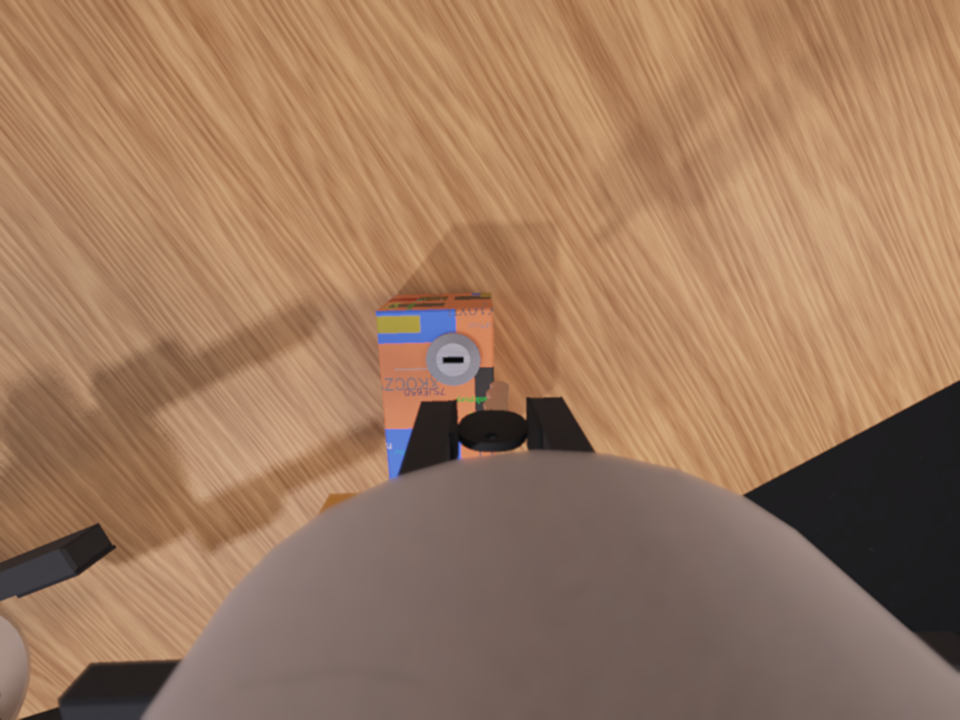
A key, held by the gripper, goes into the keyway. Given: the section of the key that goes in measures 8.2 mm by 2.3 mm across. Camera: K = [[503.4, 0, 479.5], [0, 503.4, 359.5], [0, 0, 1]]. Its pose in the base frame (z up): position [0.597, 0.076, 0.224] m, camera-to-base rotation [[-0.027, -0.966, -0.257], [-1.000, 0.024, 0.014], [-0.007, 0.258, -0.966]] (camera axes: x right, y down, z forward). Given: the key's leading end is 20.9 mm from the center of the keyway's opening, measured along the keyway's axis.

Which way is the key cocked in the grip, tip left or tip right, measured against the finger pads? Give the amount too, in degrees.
6° right
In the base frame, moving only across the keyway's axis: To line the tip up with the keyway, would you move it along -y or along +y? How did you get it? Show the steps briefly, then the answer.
Move right ≈ -18.6 mm, along [-0.09, -1.00, 0.00]
Move farther from the camera ≈ -2.6 mm, along [-1.00, 0.09, 0.00]
y: -18.6 × -1.0 + -2.6 × 0.09 = 18.4 mm
Final answer: +y
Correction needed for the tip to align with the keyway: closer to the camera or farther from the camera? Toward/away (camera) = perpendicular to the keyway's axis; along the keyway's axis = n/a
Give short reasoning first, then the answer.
Tip at (498, 383), keyway at (453, 360)
Gap along the axis ≈ 20.9 mm
Pushed straight in, it lands at (497, 368)
Its miss has a component of 5.9 px farther from the camera
Scale that way ≈ 2.3 px/mm
Offset = 5.9 / 2.3 = 2.6 mm
Final answer: closer
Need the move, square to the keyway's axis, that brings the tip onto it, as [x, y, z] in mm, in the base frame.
[4.2, 18.3, 0.0]
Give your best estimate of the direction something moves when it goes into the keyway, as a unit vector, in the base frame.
[0.00, 0.00, -1.00]
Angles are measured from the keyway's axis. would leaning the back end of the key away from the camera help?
no
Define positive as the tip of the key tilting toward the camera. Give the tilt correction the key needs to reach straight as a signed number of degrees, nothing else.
-7
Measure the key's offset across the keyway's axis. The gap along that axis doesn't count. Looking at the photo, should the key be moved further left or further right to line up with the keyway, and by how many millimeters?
Further left, 18.6 mm
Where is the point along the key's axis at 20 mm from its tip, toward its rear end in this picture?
(495, 407)
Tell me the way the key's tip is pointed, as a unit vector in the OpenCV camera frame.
[0.09, -0.36, 0.93]
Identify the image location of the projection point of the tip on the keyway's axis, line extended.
(449, 374)
